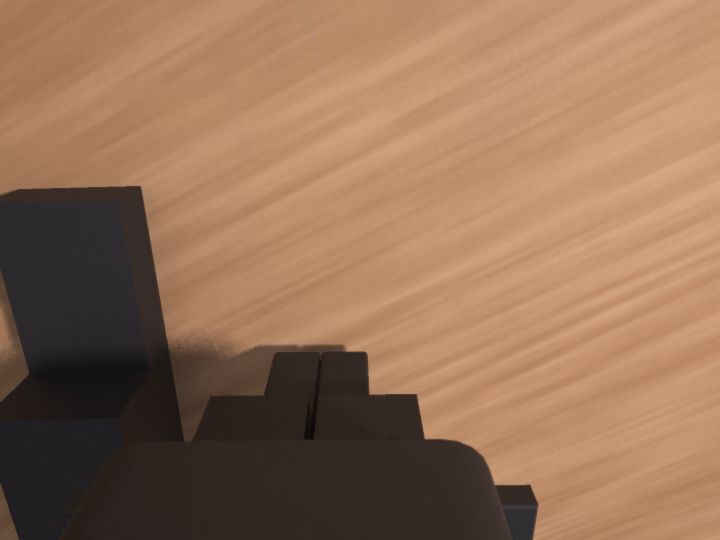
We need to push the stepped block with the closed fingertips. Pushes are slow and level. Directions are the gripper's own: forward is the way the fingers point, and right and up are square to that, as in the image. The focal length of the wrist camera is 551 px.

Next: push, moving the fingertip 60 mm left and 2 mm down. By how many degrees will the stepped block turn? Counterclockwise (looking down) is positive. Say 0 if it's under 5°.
0

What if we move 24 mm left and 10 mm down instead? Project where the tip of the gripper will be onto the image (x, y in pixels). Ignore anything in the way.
(242, 394)
